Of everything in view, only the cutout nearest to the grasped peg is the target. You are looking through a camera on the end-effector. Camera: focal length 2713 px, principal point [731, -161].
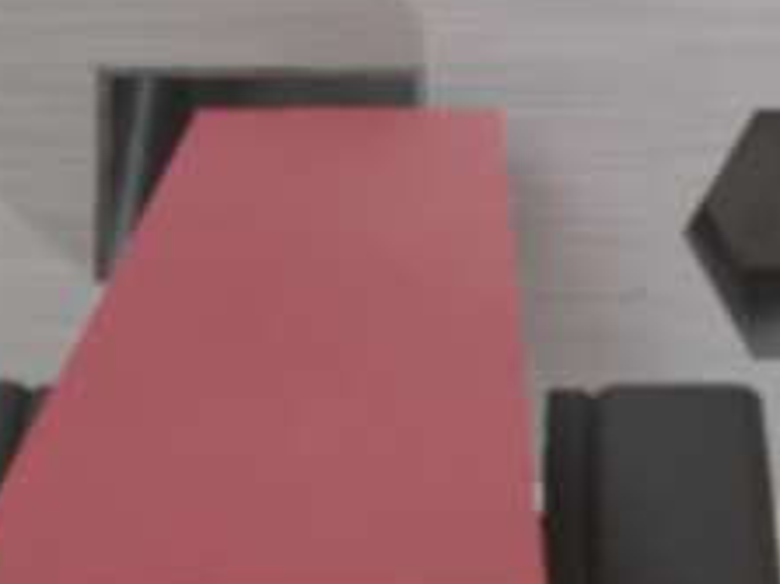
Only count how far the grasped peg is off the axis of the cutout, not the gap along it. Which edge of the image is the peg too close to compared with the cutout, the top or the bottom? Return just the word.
bottom
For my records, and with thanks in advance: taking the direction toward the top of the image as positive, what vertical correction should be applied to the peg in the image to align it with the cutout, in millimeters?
+0.9 mm
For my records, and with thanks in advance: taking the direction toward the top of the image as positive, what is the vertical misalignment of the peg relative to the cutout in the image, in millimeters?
-0.9 mm
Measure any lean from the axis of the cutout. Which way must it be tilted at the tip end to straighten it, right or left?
right
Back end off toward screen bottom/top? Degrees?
Toward screen bottom, 2°
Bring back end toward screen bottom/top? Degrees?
Toward screen top, 2°
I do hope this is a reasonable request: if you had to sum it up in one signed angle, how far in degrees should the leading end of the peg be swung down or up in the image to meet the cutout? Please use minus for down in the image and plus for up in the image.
-2°
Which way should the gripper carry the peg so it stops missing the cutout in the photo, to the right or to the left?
It should carry it to the left.
